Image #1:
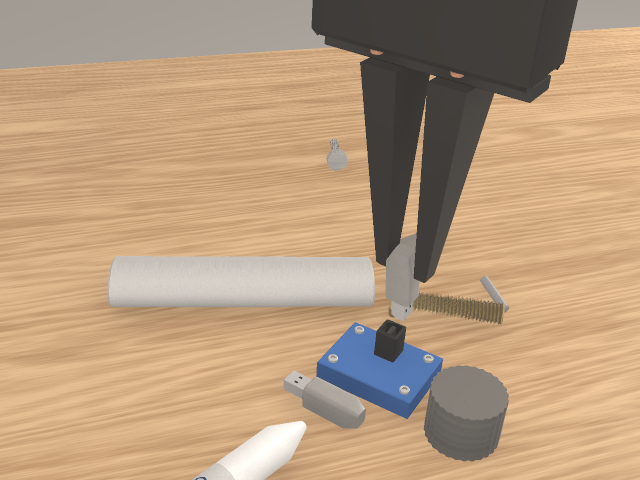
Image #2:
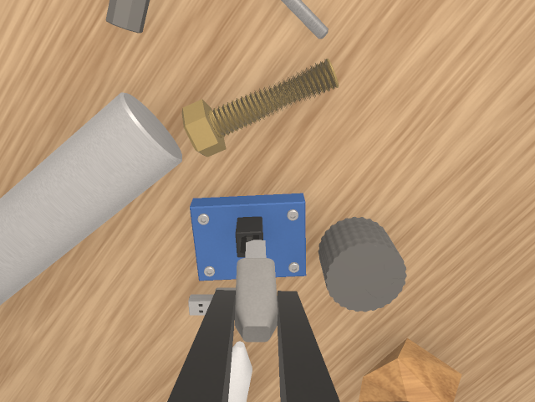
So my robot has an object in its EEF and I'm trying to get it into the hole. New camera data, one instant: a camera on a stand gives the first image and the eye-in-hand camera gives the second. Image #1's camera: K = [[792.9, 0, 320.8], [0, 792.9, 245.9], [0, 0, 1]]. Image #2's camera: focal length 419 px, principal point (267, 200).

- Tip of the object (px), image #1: (401, 313)
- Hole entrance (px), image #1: (391, 328)
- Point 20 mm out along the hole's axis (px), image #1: (395, 294)
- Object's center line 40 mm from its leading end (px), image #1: (404, 251)
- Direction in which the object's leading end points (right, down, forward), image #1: [0.04, 0.74, 0.68]
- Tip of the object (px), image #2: (255, 248)
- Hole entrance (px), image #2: (249, 245)
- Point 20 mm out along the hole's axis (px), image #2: (248, 272)
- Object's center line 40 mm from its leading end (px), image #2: (256, 333)
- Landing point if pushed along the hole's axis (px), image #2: (255, 237)
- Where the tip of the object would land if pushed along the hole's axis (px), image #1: (399, 327)

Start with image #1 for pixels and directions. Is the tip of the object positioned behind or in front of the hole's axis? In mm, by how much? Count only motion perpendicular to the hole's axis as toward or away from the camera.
Behind, 1.9 mm

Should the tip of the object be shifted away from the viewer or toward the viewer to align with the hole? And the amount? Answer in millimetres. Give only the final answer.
Toward, 1.9 mm

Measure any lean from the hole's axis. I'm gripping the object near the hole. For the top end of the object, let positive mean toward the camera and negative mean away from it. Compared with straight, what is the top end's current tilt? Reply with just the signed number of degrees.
10

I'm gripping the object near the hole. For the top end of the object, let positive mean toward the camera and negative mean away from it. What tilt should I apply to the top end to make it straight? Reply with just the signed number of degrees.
-10

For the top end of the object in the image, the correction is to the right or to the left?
right
